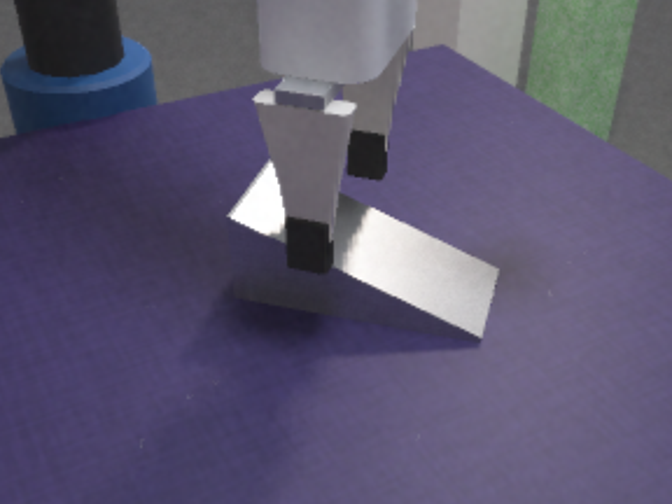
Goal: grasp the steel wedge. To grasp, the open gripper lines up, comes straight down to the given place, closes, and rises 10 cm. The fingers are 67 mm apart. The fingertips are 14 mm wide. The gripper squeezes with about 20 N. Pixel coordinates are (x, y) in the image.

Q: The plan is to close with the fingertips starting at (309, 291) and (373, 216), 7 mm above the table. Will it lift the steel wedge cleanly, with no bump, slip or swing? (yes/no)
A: no
